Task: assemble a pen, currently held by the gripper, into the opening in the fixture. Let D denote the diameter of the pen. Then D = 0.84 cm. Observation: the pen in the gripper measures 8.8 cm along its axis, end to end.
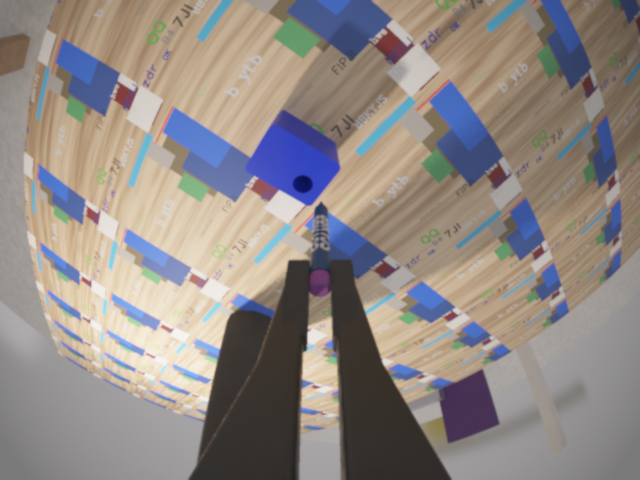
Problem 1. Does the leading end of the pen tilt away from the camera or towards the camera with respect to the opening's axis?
Away
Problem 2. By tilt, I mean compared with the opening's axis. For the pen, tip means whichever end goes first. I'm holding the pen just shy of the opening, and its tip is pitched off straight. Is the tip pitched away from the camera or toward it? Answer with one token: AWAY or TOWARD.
AWAY
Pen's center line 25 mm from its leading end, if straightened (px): (321, 223)
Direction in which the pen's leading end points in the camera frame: [0.01, -0.51, 0.86]
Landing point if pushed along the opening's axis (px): (321, 188)
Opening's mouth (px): (302, 184)
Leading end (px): (321, 201)
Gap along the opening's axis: 18.8 mm
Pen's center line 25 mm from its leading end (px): (320, 218)
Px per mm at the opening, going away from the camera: 1.3
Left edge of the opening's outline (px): (292, 183)
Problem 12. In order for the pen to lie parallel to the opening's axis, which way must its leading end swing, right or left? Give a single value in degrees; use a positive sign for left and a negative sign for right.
+1
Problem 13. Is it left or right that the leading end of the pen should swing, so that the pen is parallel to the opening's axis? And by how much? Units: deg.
1 degree left
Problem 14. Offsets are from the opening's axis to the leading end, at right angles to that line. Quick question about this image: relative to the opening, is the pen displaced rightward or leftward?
It's displaced rightward.
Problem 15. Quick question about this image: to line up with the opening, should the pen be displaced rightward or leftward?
It should be displaced leftward.
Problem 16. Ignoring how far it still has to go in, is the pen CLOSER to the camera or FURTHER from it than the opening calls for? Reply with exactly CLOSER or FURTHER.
FURTHER
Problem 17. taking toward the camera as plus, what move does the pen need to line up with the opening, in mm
+2.5 mm
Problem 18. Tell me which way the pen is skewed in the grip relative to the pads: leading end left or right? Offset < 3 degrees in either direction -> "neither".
neither
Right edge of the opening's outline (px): (313, 184)
